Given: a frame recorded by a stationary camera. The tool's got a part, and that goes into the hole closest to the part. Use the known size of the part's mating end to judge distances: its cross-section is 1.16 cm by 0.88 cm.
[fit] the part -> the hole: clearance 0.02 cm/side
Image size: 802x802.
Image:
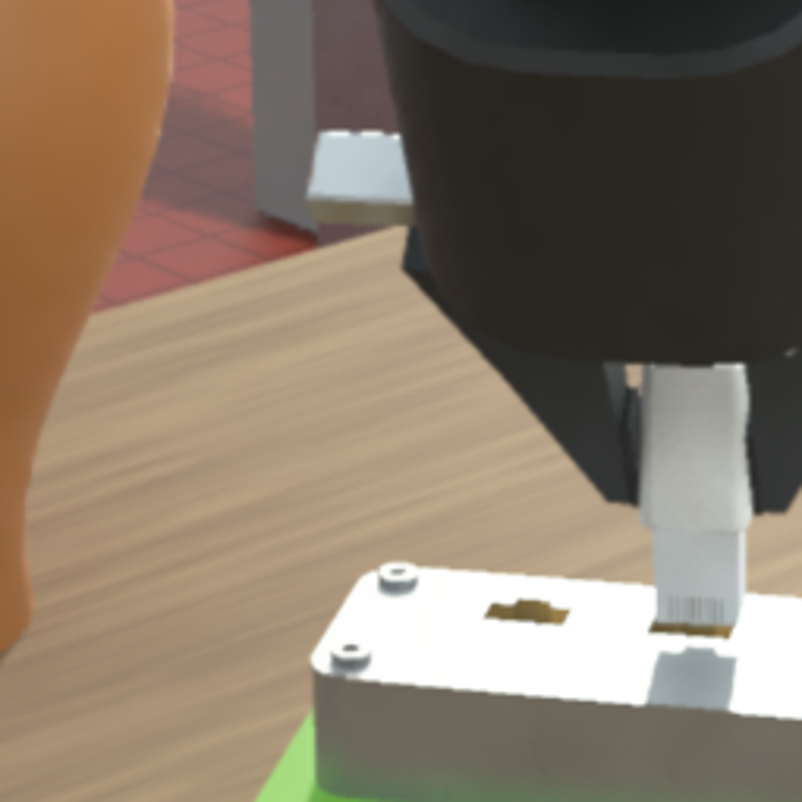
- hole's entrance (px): (691, 628)
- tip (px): (699, 614)
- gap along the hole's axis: 3.9 mm
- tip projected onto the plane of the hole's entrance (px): (699, 641)
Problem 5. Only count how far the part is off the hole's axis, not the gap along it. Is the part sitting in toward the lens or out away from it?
in
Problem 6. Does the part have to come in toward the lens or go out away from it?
out
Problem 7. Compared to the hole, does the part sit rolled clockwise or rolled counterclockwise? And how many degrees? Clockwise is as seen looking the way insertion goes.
3.2 deg counterclockwise
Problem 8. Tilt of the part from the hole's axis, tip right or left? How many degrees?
0.8 deg right
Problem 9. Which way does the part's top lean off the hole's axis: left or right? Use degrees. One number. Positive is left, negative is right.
0.8
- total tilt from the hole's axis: 0.8 deg
